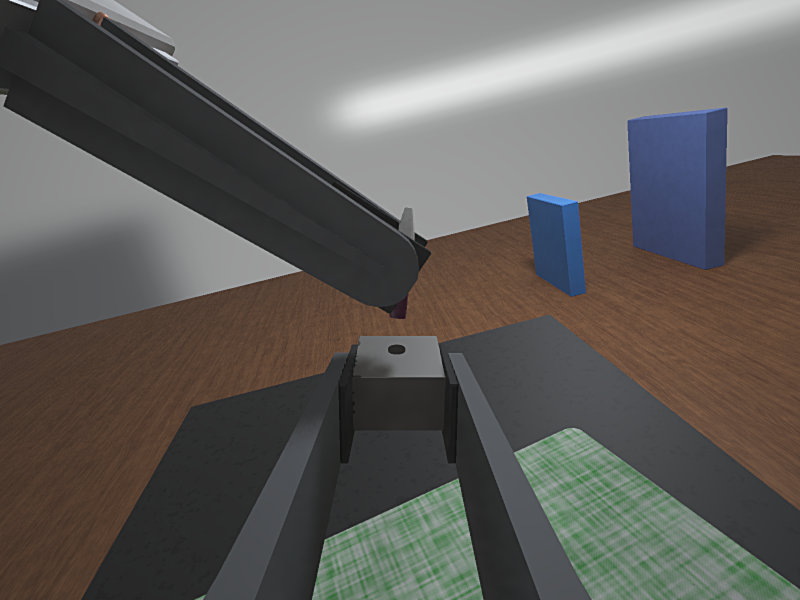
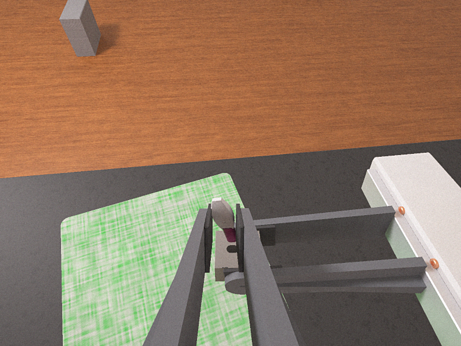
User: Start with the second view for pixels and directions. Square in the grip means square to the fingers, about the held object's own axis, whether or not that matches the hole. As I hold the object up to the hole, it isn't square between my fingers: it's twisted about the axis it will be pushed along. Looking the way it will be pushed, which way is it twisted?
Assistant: Clockwise
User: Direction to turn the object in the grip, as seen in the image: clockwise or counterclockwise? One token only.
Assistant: counterclockwise
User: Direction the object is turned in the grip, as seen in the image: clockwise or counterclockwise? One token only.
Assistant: clockwise
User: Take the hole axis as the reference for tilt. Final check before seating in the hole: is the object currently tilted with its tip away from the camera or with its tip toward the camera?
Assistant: It is tilted with its tip 5° toward the camera.
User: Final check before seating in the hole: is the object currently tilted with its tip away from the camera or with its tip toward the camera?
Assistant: It is tilted with its tip 5° toward the camera.
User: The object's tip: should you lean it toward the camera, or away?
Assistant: away
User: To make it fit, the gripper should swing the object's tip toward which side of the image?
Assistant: Left
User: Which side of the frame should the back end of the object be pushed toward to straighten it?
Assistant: Right
